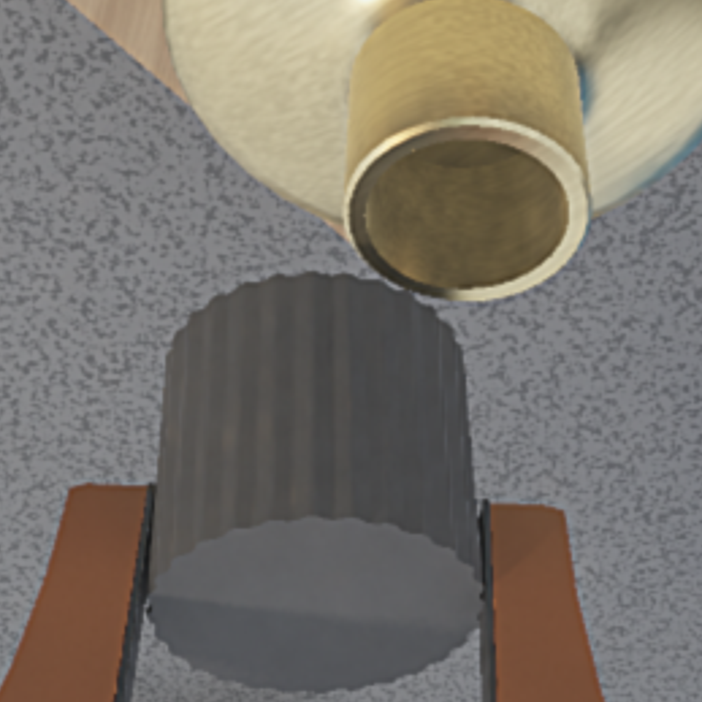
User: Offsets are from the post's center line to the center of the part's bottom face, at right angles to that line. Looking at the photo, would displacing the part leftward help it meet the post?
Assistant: No
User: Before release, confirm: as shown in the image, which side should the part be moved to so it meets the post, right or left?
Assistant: Right
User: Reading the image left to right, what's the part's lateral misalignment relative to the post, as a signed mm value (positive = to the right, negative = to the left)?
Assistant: -14.3 mm
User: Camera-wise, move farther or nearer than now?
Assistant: Nearer
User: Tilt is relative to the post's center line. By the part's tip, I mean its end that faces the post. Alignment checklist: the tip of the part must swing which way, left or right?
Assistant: right
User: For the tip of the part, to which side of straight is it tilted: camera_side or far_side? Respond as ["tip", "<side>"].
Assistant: ["tip", "camera_side"]
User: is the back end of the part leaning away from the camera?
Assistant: yes
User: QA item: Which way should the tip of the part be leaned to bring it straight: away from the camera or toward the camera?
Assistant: The tip should be leaned 2.4° away from the camera.
